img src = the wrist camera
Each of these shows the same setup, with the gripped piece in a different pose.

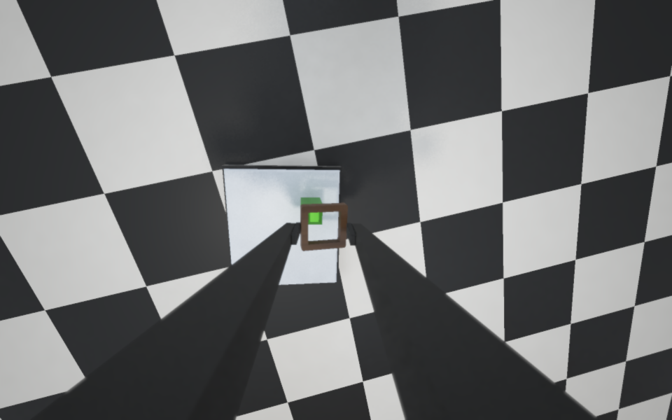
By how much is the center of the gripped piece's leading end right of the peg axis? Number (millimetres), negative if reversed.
+4
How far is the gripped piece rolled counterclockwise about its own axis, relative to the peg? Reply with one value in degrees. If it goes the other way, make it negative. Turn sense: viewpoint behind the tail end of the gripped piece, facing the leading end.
0
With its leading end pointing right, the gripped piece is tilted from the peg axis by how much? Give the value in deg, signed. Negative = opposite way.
-7
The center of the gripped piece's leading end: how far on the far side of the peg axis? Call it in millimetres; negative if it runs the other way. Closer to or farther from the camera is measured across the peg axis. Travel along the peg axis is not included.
+4
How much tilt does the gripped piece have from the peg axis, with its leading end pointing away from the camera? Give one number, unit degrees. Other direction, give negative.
-4
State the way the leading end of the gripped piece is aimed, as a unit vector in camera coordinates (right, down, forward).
[-0.25, -0.27, 0.93]
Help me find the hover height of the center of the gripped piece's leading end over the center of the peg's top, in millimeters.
5

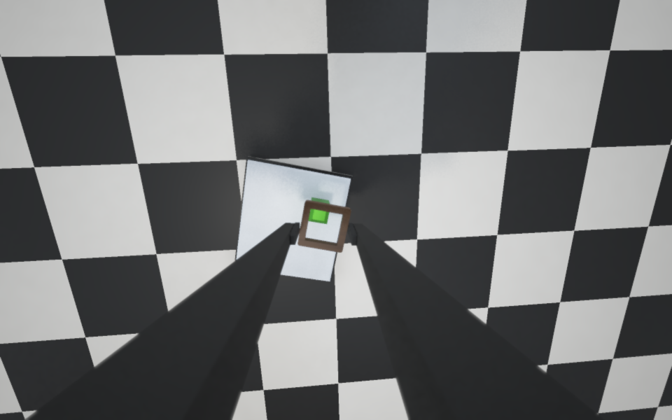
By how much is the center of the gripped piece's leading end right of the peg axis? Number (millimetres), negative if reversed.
+2
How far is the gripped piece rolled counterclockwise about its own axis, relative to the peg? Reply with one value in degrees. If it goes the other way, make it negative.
0
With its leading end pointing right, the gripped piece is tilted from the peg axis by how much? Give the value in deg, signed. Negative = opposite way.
+3
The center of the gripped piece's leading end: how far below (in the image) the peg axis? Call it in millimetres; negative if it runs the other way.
+1
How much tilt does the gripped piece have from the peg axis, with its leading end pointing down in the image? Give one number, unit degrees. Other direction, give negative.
0
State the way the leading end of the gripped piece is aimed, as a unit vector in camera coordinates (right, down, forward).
[-0.02, -0.22, 0.98]
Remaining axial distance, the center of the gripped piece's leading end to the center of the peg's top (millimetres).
Can't tell exactly when looking along the axis: probably 13 to 27 mm. A look from the side would settle it.

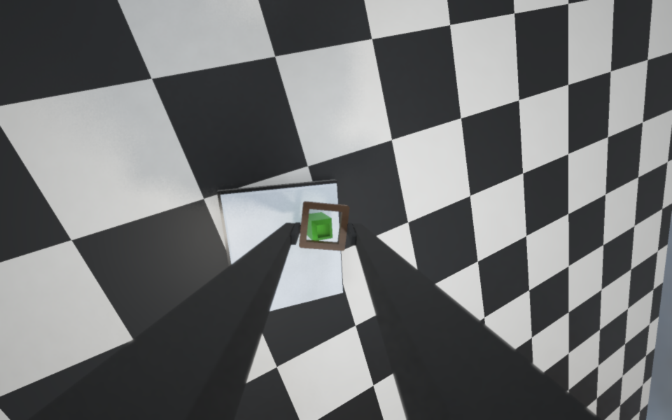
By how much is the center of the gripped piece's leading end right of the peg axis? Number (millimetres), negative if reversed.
-1
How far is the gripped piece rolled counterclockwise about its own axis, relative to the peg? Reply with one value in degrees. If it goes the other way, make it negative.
-11
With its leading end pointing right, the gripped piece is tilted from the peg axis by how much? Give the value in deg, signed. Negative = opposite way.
+13
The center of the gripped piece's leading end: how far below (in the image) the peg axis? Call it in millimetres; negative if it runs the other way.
-4
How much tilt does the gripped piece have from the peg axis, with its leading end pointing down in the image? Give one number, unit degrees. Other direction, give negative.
+3
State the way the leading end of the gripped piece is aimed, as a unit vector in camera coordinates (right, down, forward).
[-0.12, -0.13, 0.99]
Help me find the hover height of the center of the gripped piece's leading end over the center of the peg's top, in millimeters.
3

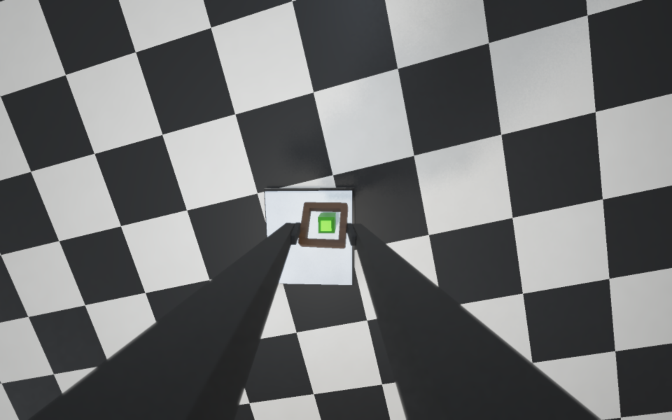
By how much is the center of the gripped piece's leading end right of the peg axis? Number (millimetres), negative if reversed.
+3
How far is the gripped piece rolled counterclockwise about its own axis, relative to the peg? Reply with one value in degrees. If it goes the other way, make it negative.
-2
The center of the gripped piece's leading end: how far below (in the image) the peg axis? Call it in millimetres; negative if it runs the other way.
-8
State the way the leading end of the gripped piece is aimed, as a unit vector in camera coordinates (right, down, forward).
[0.15, 0.42, 0.90]
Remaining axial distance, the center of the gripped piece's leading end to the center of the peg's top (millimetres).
Can't tell exactly when looking along the axis: probably 32 to 48 mm. A look from the side would settle it.

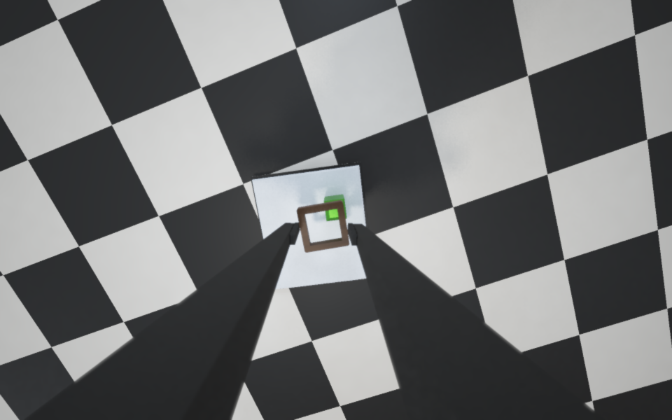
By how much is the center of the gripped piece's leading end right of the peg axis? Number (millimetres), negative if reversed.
-6
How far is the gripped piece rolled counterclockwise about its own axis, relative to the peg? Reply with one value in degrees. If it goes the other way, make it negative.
+2
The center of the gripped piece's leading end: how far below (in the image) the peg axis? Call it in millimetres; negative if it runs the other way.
+5
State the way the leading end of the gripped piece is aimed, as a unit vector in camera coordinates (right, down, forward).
[-0.02, -0.22, 0.98]
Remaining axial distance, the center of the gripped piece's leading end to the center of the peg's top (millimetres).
Can't tell exactly when looking along the axis: probably 5 to 18 mm. A look from the side would settle it.

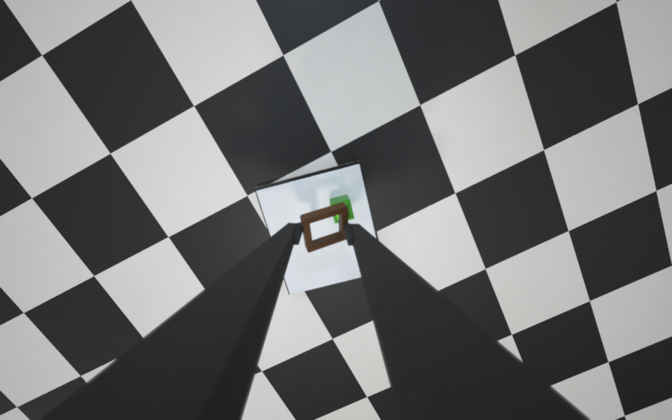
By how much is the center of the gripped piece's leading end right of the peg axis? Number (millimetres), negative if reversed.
-9
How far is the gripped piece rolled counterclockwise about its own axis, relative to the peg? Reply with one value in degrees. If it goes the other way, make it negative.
-6
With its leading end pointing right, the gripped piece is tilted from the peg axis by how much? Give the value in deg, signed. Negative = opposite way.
-22
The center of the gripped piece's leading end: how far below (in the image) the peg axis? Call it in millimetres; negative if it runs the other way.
+4
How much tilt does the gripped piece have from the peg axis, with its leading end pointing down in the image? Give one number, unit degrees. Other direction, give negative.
-25
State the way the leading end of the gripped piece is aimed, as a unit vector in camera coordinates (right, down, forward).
[-0.39, -0.59, 0.71]
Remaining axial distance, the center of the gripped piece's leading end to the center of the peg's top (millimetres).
Can't tell exactly when looking along the axis: probably 7 to 20 mm. A look from the side would settle it.

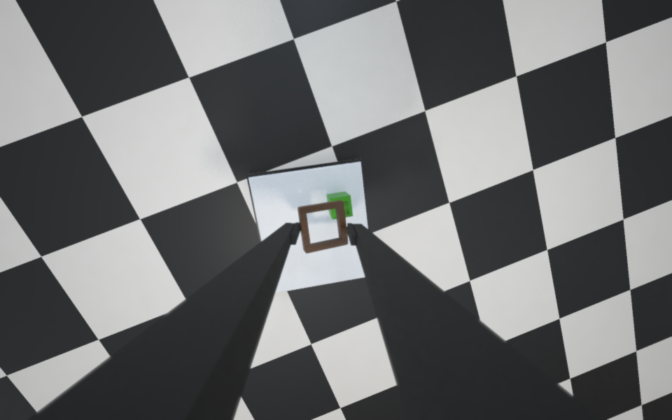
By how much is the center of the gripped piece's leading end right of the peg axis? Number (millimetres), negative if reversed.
-9
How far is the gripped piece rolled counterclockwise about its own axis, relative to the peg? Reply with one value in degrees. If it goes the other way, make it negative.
-2
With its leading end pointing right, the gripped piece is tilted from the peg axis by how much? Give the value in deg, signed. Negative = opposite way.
-13
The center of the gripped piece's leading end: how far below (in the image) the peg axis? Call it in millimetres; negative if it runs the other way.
+7
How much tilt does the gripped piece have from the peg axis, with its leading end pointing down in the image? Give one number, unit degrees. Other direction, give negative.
+4
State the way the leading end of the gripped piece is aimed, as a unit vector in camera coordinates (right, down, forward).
[-0.32, -0.12, 0.94]
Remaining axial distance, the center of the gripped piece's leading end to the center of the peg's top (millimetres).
Can't tell exactly when looking along the axis: probably 0 to 13 mm. A look from the side would settle it.

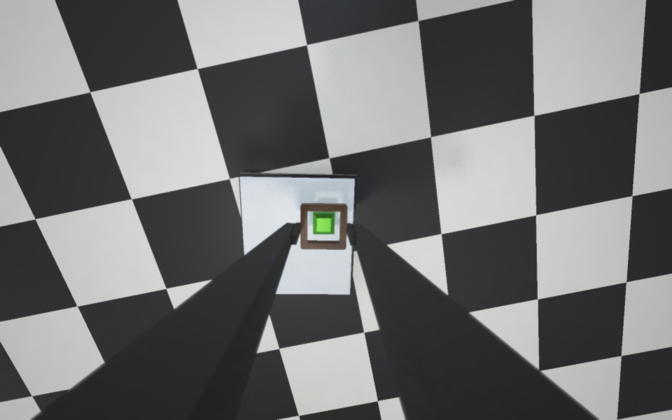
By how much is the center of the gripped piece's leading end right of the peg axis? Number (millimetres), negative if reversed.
0
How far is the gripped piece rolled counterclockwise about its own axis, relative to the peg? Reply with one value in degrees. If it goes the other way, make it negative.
0
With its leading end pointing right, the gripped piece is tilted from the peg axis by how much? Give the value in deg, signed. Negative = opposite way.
0
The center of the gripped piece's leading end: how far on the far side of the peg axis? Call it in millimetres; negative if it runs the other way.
0
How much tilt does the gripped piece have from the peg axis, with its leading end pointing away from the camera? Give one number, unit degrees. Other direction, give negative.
0
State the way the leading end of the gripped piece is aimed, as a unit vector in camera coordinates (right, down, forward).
[-0.02, -0.22, 0.98]
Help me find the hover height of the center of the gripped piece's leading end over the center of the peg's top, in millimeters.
0
